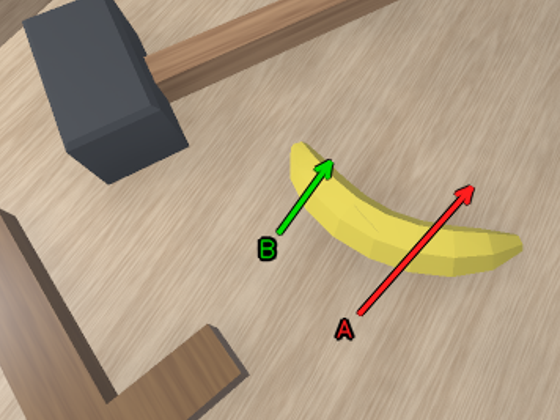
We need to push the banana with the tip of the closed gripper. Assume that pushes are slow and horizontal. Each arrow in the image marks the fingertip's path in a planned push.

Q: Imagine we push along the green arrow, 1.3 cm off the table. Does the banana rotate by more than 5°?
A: Yes

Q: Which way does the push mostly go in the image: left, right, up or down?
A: up
